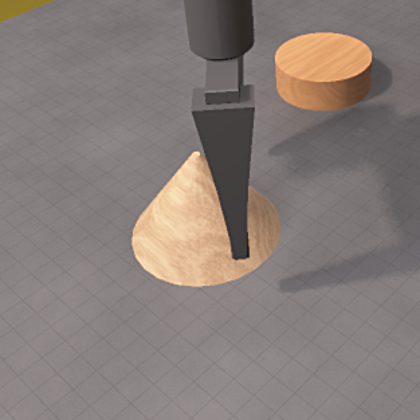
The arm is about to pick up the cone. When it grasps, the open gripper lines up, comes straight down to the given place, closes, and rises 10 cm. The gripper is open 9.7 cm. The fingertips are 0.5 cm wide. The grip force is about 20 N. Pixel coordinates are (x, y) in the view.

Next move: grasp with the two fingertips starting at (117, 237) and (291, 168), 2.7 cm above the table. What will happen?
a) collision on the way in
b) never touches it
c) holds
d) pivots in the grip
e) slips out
e
